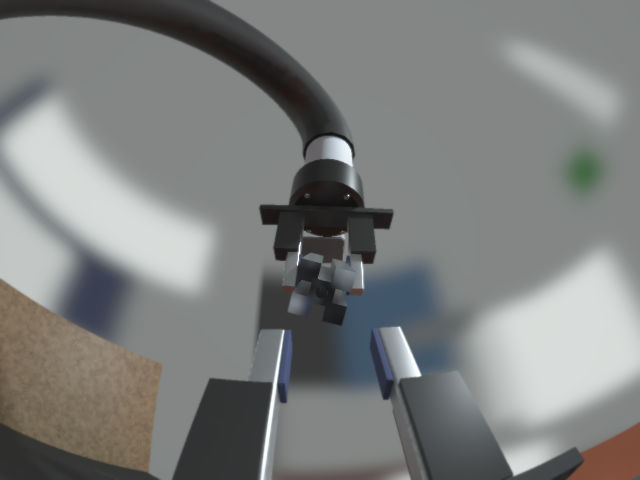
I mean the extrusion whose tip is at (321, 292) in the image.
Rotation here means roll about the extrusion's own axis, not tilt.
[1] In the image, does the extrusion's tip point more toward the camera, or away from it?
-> Toward
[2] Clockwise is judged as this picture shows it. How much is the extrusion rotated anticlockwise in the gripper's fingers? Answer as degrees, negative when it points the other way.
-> -13
